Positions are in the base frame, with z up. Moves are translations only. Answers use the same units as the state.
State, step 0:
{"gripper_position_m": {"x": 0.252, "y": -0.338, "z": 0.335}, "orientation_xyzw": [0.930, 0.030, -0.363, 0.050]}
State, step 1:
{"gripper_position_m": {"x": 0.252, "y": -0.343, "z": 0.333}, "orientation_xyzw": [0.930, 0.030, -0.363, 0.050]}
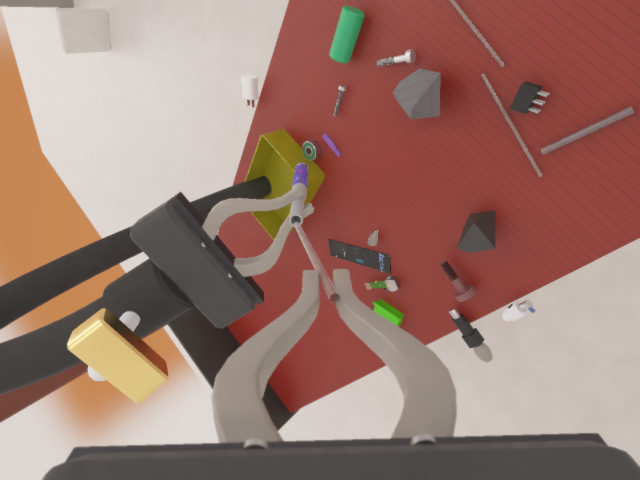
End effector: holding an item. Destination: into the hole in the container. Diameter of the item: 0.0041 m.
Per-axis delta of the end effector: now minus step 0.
{"x": 0.000, "y": -0.005, "z": -0.002}
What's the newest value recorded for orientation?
[0.930, 0.030, -0.363, 0.050]
